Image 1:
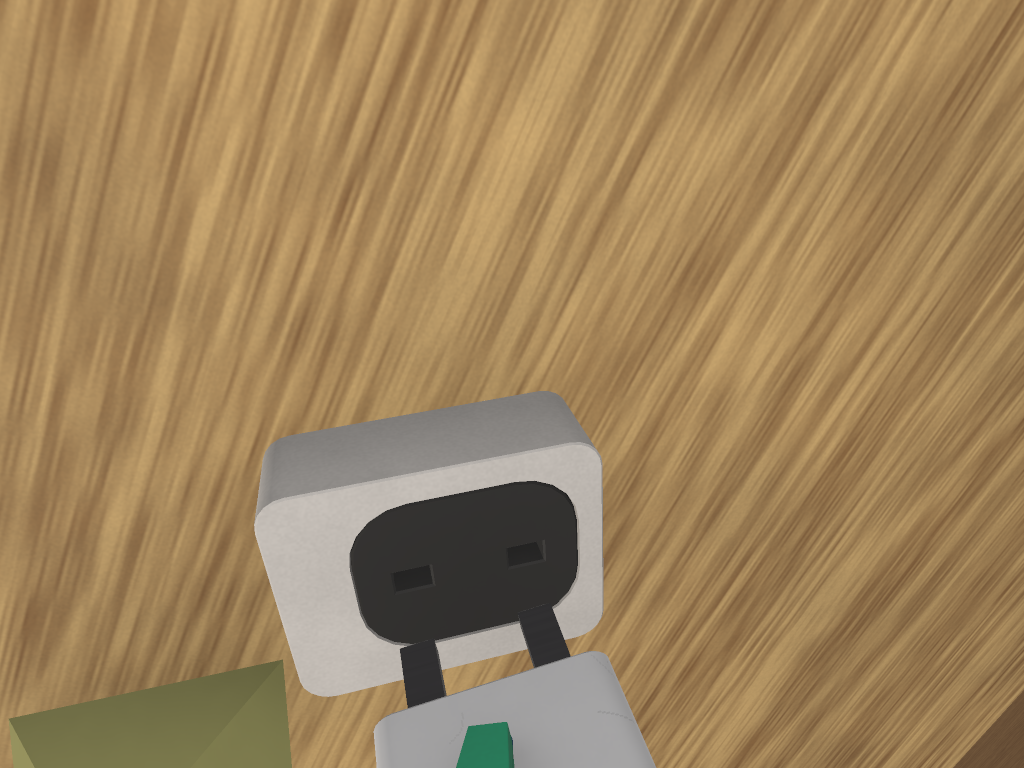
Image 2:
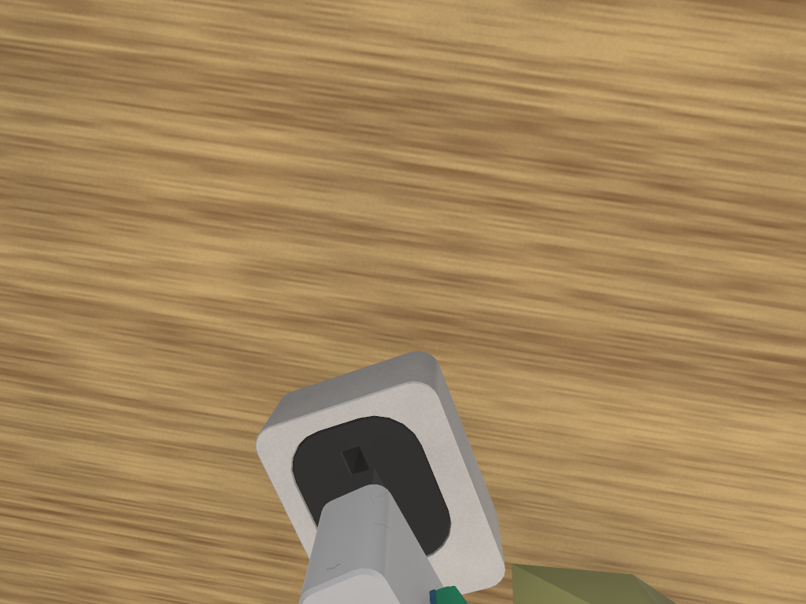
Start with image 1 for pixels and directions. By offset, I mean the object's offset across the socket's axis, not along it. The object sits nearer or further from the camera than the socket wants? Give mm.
Further, 7 mm.
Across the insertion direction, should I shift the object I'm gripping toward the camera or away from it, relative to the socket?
I should shift it toward the camera.
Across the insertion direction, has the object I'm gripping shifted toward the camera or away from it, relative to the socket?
It has shifted away from the camera.
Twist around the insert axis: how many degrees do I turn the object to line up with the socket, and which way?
6°, clockwise
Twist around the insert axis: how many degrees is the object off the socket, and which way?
6°, counterclockwise
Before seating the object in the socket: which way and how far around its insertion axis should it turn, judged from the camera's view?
clockwise 6°
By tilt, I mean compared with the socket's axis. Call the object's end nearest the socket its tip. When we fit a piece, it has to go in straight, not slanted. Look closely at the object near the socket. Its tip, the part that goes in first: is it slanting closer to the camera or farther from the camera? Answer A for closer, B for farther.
A
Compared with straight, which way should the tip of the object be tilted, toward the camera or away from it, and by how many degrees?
Away from the camera, 4°
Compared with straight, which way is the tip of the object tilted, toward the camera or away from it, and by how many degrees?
Toward the camera, 4°
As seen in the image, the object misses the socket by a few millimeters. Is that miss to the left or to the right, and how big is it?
To the left, 2 mm
